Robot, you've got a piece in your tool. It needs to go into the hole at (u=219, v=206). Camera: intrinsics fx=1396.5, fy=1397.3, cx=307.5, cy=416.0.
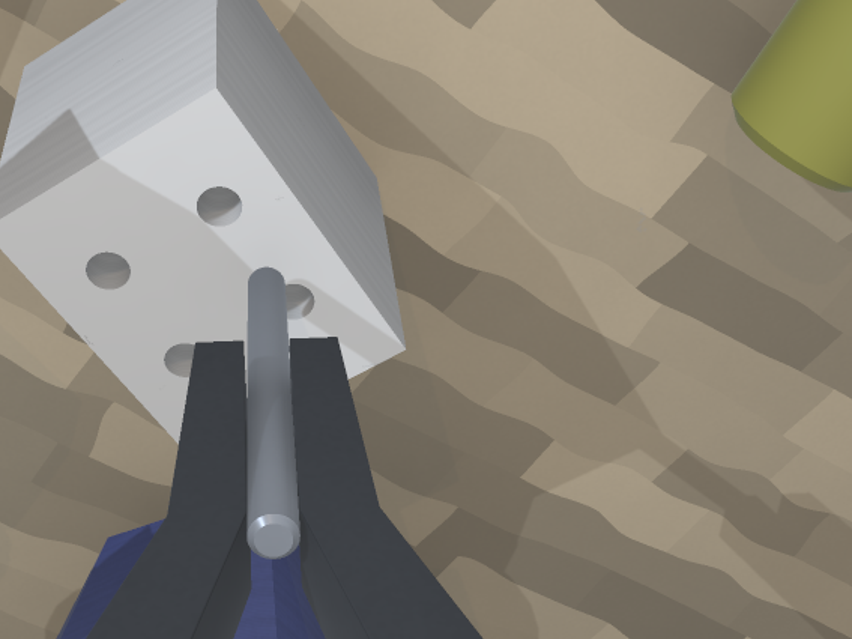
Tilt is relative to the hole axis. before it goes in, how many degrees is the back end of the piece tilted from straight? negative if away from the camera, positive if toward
+12°
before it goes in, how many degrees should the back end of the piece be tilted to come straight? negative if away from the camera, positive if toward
-12°
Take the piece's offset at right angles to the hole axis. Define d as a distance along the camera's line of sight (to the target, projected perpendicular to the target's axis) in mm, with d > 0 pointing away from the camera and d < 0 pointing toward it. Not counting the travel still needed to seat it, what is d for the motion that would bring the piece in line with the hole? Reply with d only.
-9
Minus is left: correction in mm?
-5 mm
